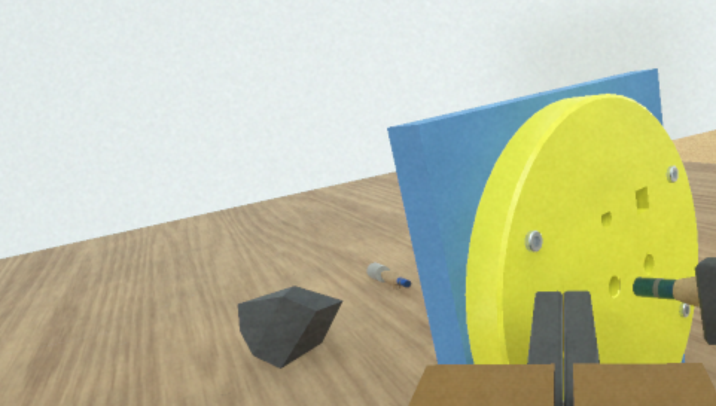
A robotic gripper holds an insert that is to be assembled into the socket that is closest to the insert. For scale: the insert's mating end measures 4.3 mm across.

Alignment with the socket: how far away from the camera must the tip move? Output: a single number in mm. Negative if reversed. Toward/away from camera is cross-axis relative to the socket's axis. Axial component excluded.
5.2

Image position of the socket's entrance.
(614, 286)

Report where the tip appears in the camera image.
(637, 286)

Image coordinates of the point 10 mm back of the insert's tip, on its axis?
(679, 289)

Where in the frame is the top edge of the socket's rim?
(615, 276)

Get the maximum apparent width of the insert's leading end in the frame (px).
20

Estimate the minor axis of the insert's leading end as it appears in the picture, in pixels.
10

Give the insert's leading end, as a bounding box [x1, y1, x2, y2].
[632, 276, 642, 296]

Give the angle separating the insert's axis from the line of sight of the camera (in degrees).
59

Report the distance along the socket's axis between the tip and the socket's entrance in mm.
8.8 mm

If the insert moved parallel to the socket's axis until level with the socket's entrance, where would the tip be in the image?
(602, 283)

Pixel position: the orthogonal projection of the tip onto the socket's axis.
(649, 289)
